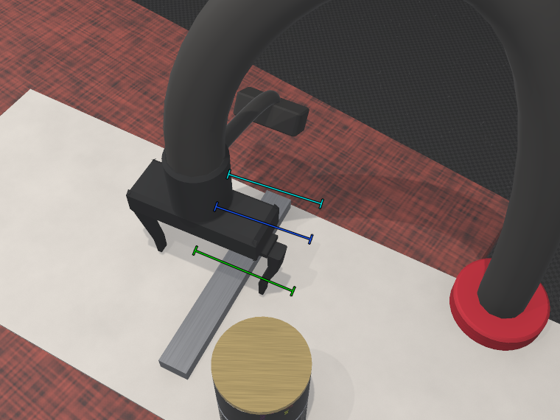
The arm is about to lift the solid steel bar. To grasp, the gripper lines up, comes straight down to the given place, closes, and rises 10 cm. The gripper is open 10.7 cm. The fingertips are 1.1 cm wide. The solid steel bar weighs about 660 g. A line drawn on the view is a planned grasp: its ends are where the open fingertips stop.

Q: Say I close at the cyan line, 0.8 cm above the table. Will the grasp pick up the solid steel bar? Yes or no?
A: No
